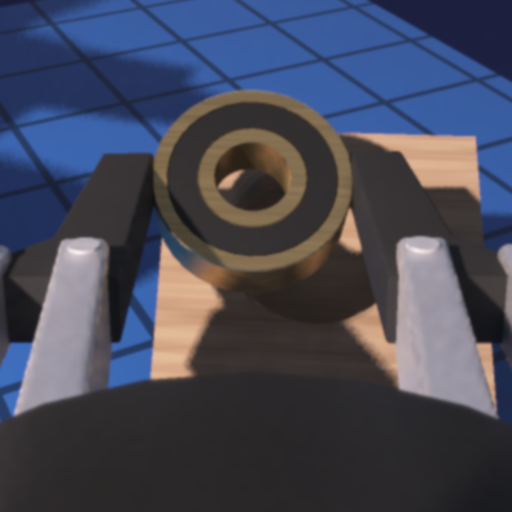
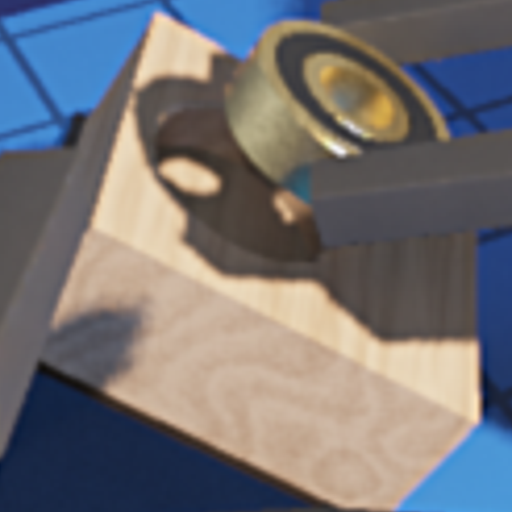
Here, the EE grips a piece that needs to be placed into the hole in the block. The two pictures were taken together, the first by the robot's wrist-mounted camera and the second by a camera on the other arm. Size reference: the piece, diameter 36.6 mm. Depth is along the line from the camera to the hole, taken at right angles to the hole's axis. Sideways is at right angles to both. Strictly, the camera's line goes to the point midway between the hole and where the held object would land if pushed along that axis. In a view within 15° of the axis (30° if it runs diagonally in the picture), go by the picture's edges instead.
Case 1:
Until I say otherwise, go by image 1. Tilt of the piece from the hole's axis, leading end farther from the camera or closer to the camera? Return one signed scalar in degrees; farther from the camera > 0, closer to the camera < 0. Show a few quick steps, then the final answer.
Leading end at (250, 202)
10 mm back along its center line: (252, 179)
If it were straight, that would be at (250, 178)
The difference has a component of 0.0 px farther from the camera
At about 4.94 px/mm, that's 0.0 / 4.94 = 0.0 mm
Its back end leans asin(0.0 / 10) = 0° that way
Answer: 0

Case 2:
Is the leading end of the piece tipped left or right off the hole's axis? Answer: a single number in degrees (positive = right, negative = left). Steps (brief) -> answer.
Leading end at (250, 202)
10 mm back along its center line: (252, 179)
If it were straight, that would be at (250, 178)
The difference has a component of 2.1 px right
At about 5.49 px/mm, that's 2.1 / 5.49 = 0.4 mm
Its back end leans asin(0.4 / 10) = 2° that way, so its leading end points left
Answer: -2

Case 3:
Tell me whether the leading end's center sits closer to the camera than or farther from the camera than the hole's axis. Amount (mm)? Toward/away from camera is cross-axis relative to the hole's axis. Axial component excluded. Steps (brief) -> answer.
Image 1: leading end at (250, 202), hole at (315, 237)
Image 2: leading end at (321, 144), hole at (250, 178)
Let g be the gap along the axis, d the offset away from image 1's camera, and s the offset to the right in image 1
s ≈ -13.4 mm
In image 1 it looks 4.8 mm out along the axis: 0.39 g + 0.92 d + 0.07 s = 4.8
In image 2 it looks 11.4 mm out along the axis: 0.83 g - 0.13 d + 0.54 s = 11.4
Solving: g = 22.0 mm, d = -3.1 mm
Answer: 3.1 mm closer

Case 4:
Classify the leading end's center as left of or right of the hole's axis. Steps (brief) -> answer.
Leading end at (250, 202), hole at (315, 237)
Gap along the axis ≈ 21.9 mm
Pushed straight in, it lands at (250, 245)
Its miss has a component of 63.9 px left
Scale that way ≈ 4.77 px/mm
Offset = 63.9 / 4.77 = 13.4 mm
Answer: Left
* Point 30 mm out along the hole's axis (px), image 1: (324, 173)
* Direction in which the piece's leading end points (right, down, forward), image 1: [0.01, 0.46, 0.89]
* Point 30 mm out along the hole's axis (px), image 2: (338, 59)
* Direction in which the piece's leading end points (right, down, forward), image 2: [-0.50, 0.70, 0.51]
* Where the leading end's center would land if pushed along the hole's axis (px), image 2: (254, 231)

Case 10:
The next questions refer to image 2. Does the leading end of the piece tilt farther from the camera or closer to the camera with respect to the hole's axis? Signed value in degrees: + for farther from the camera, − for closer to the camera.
-2

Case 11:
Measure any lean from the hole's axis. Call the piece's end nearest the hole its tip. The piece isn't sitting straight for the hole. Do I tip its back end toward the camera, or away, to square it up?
Toward
